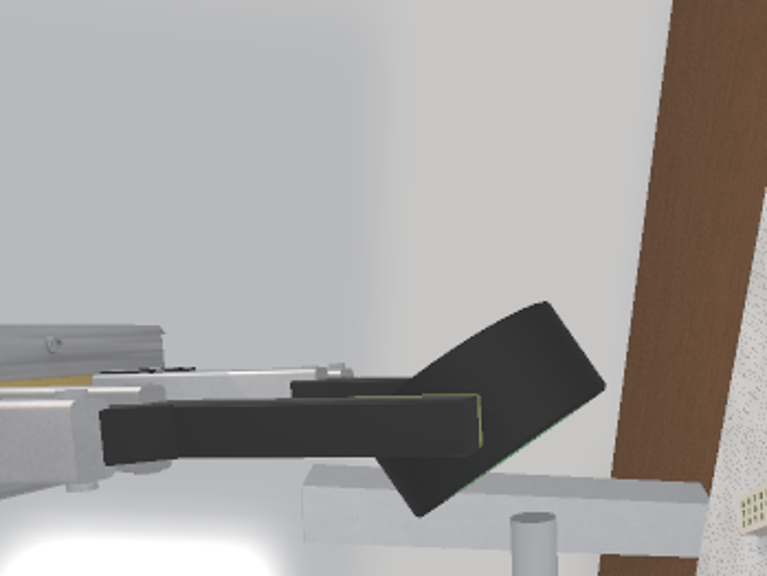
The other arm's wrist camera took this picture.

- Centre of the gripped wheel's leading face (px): (514, 453)
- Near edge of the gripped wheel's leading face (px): (502, 459)
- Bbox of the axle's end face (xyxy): [510, 511, 556, 523]
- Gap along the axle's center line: 13 mm
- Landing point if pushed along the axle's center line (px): (516, 514)
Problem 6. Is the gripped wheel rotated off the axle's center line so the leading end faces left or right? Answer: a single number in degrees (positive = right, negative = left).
33
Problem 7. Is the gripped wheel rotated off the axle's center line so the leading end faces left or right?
Right
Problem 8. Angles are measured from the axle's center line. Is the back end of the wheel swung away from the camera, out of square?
Yes
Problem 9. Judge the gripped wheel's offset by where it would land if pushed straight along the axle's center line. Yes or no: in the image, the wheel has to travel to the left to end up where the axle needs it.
No
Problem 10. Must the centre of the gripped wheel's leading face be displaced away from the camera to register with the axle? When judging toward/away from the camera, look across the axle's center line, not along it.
No
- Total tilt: 34°
